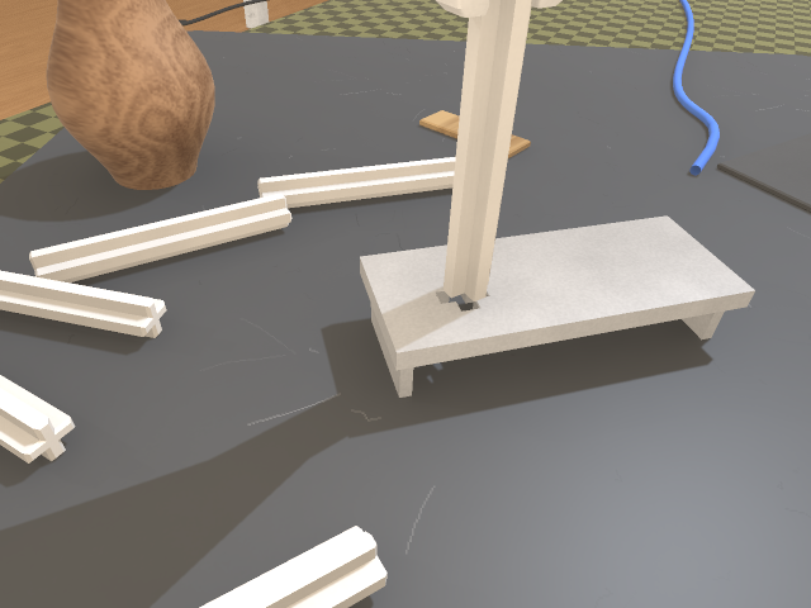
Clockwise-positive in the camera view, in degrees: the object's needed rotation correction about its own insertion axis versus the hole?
16°
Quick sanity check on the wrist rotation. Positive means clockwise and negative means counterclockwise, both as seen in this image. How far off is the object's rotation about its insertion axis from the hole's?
-16°
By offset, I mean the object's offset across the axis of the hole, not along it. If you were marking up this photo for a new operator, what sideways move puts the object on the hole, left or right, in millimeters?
Left, 0.7 mm
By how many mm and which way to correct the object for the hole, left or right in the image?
0.7 mm left
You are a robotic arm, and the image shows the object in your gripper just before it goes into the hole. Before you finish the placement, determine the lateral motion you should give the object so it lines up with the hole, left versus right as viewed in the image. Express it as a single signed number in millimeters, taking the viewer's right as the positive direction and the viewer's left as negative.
-0.7 mm
